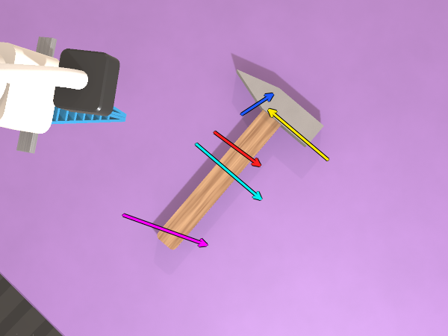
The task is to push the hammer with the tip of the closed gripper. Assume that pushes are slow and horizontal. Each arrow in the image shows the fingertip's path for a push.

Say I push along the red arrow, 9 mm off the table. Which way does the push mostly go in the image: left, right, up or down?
right

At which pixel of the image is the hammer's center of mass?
[276, 117]

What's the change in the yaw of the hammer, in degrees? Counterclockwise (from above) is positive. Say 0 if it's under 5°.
33
